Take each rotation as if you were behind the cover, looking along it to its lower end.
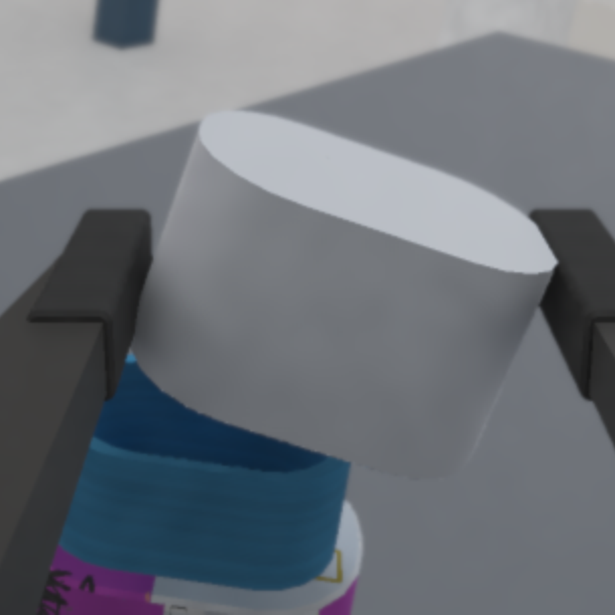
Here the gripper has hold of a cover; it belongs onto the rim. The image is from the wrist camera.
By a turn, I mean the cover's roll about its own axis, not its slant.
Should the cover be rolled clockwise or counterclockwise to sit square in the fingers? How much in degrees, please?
clockwise, 0.1 deg
